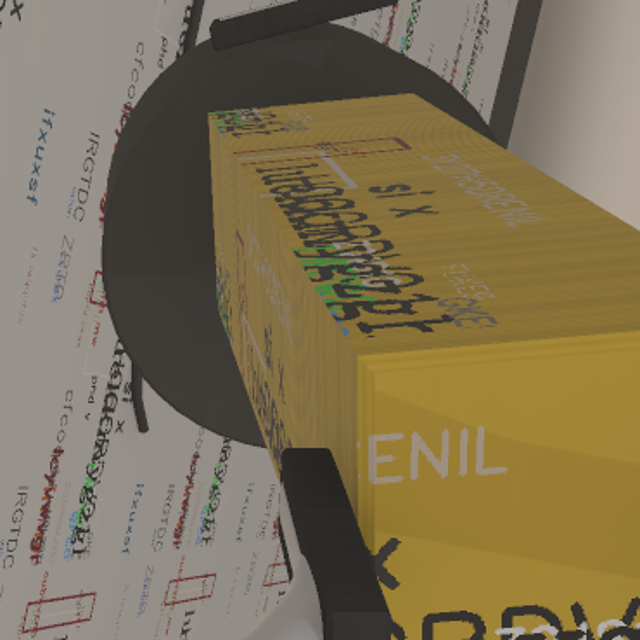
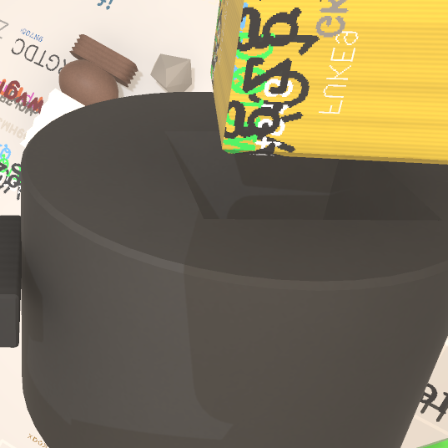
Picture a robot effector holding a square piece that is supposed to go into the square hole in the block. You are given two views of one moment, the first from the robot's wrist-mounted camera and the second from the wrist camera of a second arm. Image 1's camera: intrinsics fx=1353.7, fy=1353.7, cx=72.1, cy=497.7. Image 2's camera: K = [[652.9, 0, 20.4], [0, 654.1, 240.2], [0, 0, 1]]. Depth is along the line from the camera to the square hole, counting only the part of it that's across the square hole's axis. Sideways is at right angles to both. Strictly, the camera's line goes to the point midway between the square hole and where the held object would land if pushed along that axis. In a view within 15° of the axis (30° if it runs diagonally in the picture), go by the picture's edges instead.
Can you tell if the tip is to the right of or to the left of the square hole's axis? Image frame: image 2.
Right

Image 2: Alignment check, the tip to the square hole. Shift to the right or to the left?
Left

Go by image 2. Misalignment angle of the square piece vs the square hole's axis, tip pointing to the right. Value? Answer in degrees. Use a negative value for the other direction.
1

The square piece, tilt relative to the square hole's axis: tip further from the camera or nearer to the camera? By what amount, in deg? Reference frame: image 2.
Further, 3 deg

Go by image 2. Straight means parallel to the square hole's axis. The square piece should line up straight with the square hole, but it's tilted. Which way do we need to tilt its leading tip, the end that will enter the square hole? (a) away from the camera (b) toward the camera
b

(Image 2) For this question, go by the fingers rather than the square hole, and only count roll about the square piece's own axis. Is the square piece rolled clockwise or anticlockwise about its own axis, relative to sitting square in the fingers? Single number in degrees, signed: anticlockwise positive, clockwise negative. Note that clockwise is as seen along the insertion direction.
4

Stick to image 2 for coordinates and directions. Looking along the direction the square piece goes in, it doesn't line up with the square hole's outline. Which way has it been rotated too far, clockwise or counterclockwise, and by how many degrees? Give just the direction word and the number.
clockwise 10

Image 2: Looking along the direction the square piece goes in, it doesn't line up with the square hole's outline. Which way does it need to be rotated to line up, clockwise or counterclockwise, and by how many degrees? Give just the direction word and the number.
counterclockwise 10

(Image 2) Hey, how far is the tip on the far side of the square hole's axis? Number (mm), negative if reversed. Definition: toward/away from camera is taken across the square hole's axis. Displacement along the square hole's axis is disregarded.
4.2
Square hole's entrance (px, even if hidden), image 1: [323, 218]
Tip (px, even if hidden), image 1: [311, 203]
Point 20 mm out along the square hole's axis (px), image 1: [339, 242]
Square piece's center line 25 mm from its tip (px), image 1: [337, 237]
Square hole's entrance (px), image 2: [284, 169]
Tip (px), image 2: [321, 116]
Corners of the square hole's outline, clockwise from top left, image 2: [164, 131], [346, 131], [442, 220], [203, 219]
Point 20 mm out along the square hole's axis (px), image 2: [310, 51]
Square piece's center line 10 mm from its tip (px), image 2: [335, 57]
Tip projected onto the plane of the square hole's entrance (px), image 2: [309, 164]
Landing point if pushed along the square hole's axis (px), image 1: [305, 193]

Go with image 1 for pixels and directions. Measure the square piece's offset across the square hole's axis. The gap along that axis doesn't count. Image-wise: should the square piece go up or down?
Down

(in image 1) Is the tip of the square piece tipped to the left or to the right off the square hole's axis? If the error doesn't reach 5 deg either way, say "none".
none

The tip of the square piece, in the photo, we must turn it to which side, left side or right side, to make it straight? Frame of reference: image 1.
right
